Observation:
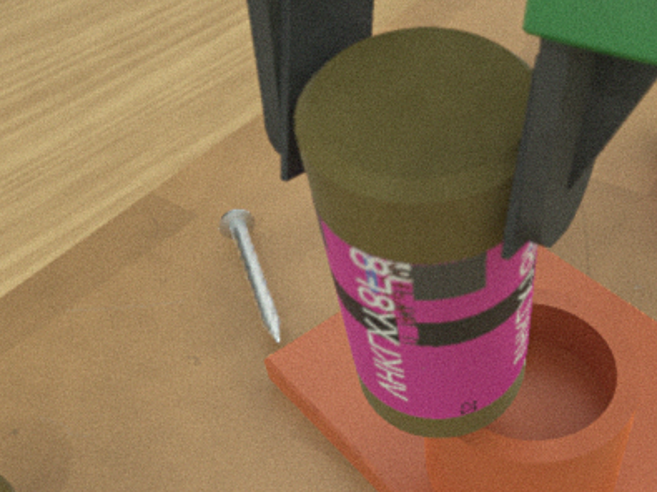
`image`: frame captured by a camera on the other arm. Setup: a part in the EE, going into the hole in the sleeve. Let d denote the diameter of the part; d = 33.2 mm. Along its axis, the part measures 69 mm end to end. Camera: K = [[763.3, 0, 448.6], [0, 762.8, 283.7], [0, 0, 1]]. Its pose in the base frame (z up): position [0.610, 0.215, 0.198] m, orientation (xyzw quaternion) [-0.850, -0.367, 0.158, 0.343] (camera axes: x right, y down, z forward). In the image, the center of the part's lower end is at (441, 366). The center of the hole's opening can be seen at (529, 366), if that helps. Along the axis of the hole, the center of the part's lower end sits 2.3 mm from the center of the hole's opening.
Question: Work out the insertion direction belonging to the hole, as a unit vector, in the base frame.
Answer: [0.00, 0.00, -1.00]

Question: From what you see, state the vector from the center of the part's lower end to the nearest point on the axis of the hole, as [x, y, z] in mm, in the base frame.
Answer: [11.1, 14.1, 0.0]

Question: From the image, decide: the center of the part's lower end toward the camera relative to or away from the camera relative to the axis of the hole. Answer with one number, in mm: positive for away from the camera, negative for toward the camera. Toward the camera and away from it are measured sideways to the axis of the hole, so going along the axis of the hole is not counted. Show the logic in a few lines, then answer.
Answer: Lower end at (441, 366), hole at (529, 366)
Gap along the axis ≈ 2.3 mm
Pushed straight in, it lands at (441, 373)
Its miss has a component of 9.8 px toward the camera
Scale that way ≈ 3.9 px/mm
Offset = 9.8 / 3.9 = 2.5 mm
=> -2.5

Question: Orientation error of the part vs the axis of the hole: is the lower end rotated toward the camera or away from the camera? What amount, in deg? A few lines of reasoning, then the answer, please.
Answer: If it were straight, the part would be seen about 38° from end-on
It's seen about 30° from end-on
Its top leans 38 - 30 = 8° toward the camera, so its lower end points away from the camera
=> 8° away

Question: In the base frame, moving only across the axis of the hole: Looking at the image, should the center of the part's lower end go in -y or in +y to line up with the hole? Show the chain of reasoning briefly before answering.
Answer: Move right ≈ 17.8 mm, along [0.72, 0.69, 0.00]
Move away from the camera ≈ 2.5 mm, along [-0.69, 0.72, 0.00]
y: 17.8 × 0.69 + 2.5 × 0.72 = 14.1 mm
=> +y

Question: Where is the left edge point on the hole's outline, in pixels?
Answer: (443, 363)

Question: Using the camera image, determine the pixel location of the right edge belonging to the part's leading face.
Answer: (514, 368)

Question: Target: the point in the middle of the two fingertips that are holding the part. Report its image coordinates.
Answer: (424, 194)

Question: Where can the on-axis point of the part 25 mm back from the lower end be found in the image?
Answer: (436, 294)

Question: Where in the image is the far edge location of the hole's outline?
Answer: (528, 303)

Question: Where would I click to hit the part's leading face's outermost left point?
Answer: (369, 363)

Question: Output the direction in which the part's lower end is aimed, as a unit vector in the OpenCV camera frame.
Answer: [0.03, 0.59, 0.81]

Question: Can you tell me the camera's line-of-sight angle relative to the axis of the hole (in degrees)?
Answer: 39

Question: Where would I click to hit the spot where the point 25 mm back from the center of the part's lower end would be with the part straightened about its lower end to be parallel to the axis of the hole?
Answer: (438, 278)

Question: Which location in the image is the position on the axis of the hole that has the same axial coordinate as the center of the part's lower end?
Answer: (530, 359)
